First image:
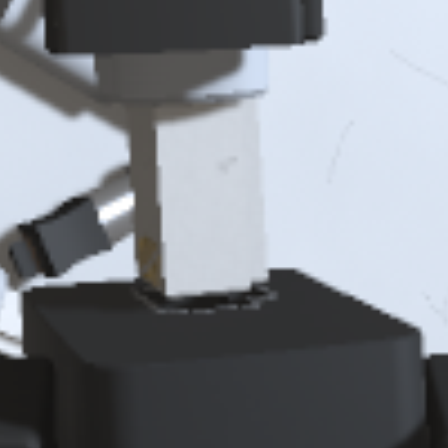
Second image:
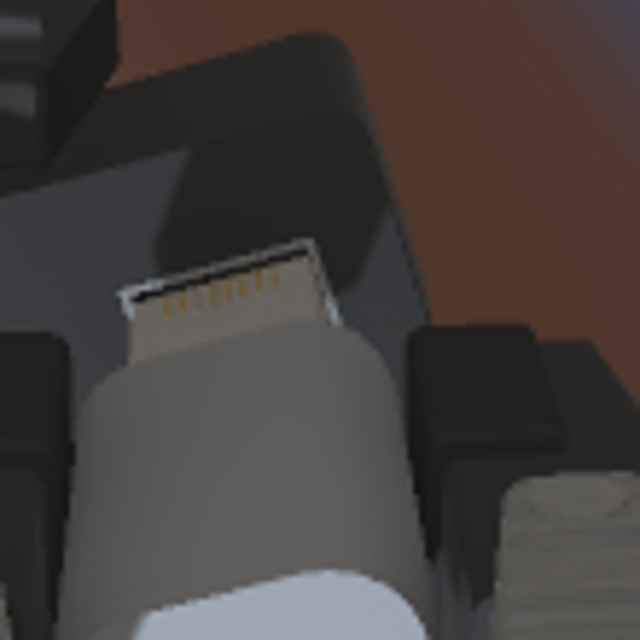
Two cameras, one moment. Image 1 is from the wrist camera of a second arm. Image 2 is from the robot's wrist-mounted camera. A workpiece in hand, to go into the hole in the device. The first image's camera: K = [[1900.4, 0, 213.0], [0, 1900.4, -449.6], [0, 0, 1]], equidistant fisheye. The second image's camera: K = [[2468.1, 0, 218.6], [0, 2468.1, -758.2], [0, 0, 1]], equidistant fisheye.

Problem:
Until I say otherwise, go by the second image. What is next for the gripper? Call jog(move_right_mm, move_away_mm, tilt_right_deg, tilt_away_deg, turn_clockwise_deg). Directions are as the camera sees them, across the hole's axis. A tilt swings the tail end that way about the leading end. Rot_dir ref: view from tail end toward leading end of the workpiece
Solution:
jog(-0.1, 0.0, 0, 0, 0)
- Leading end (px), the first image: [192, 283]
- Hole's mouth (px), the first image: [193, 297]
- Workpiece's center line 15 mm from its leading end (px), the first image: [180, 96]
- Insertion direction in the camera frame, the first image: [0.05, 0.97, -0.22]
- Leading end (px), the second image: [235, 322]
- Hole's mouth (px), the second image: [233, 316]
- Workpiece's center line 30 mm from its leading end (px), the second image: [243, 544]
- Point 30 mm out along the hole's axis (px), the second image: [242, 537]
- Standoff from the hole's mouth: 1.1 mm
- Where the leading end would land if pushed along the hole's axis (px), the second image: [235, 316]
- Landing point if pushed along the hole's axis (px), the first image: [192, 297]

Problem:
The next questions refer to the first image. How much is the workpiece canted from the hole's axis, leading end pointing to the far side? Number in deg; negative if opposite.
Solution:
0
